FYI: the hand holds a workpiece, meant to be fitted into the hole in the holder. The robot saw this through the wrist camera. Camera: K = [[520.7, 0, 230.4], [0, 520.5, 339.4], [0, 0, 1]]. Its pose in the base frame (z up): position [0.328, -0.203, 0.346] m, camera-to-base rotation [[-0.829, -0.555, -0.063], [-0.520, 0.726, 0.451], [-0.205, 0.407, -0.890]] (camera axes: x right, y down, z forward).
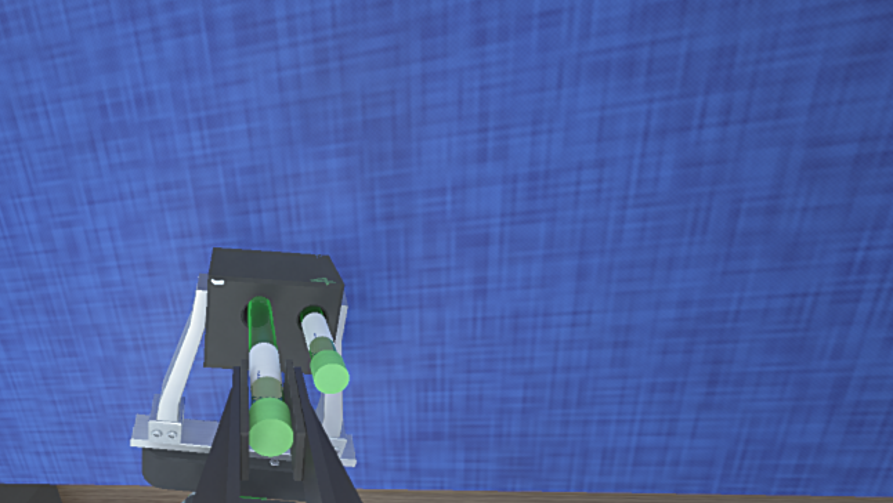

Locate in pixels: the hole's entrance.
[256, 315]
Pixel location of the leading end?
[259, 306]
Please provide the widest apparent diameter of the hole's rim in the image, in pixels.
28
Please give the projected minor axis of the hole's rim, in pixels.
25
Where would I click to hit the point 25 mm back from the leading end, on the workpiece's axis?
[261, 332]
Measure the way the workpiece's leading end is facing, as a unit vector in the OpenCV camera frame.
[0.02, -0.43, 0.90]
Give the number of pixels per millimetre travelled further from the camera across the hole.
2.3
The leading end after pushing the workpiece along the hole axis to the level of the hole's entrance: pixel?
[259, 305]
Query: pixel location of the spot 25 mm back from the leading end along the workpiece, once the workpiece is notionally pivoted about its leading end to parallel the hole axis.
[261, 332]
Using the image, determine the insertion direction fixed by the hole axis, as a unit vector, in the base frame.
[0.17, 0.09, -0.98]
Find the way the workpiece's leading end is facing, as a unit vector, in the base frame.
[0.17, 0.09, -0.98]
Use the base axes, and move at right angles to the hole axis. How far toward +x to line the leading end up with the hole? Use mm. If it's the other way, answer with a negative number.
-1.7
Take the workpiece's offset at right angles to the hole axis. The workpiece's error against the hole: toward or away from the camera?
Toward
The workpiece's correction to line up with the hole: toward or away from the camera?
Away
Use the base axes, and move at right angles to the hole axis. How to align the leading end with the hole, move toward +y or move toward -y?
+y
